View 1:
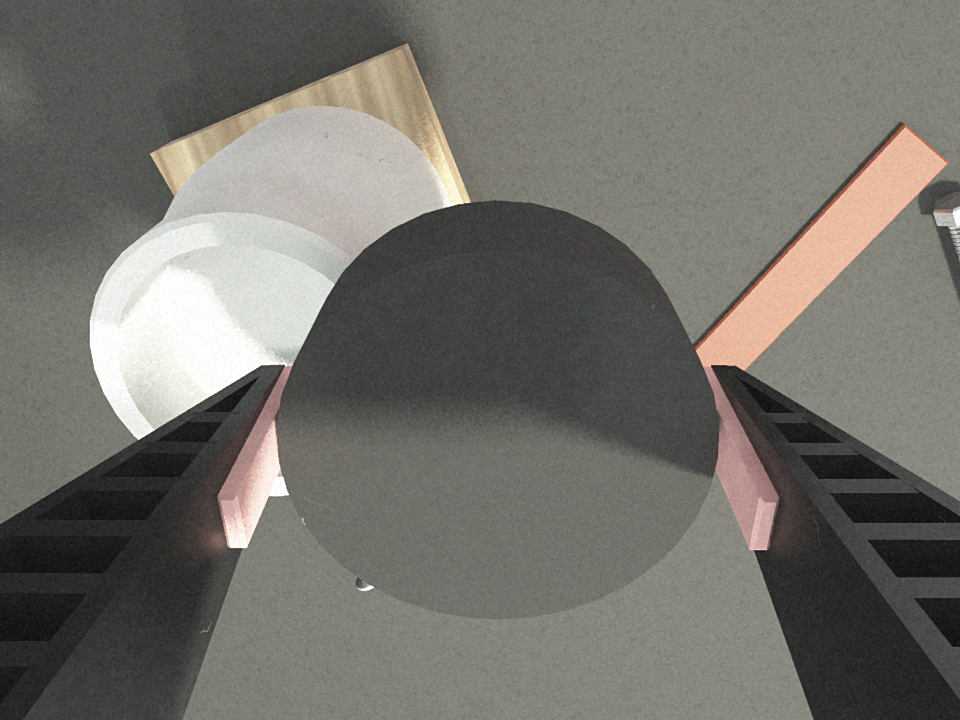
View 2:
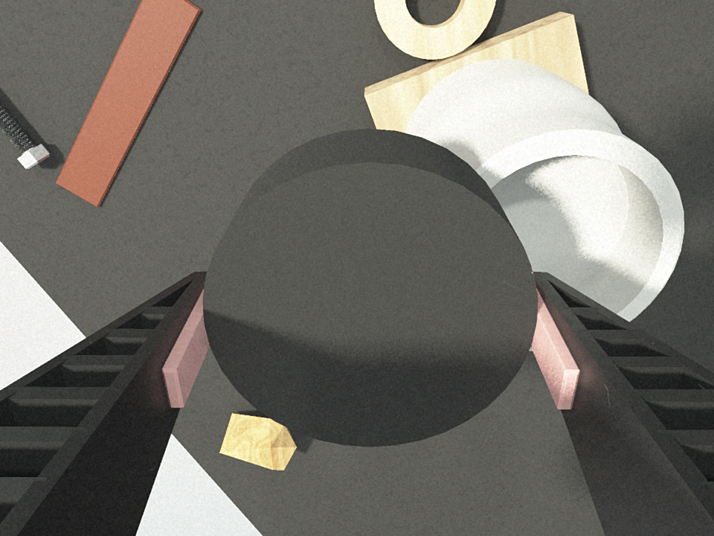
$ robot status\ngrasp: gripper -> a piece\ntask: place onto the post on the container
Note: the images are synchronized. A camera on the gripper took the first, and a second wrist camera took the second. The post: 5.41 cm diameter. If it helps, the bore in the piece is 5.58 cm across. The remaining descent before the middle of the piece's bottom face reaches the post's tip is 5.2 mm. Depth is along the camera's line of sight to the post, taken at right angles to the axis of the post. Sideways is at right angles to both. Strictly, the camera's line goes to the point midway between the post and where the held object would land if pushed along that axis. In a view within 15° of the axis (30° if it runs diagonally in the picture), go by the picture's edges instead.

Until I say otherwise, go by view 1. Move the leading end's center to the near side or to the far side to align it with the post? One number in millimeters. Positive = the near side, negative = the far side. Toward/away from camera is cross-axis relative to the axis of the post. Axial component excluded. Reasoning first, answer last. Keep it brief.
View 1: leading end at (496, 381), post at (250, 370)
View 2: leading end at (369, 268), post at (558, 253)
Let g be the gap along the axis, d the offset away from view 1's camera, and s the offset to the right in view 1
s ≈ 38.9 mm
In view 1 it looks -17.0 mm out along the axis: 0.55 g + 0.81 d - 0.22 s = -17.0
In view 2 it looks -17.6 mm out along the axis: 0.53 g - 0.48 d - 0.7 s = -17.6
Solving: g = 5.4 mm, d = -14.1 mm
Answer: -14.1
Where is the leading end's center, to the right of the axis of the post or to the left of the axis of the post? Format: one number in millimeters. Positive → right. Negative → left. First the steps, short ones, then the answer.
Leading end at (496, 381), post at (250, 370)
Gap along the axis ≈ 5.2 mm
Pushed straight on, it lands at (496, 366)
Its miss has a component of 234.5 px right
Scale that way ≈ 6.03 px/mm
Offset = 234.5 / 6.03 = 38.9 mm
Answer: 38.9
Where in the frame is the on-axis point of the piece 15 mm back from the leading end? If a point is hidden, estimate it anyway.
(496, 433)
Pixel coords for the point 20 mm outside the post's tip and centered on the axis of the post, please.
(211, 436)
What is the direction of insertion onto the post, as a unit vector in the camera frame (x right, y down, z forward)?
[0.01, -0.46, 0.89]
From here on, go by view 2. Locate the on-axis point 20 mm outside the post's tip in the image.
(589, 301)
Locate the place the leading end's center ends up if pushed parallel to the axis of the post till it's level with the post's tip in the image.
(369, 257)
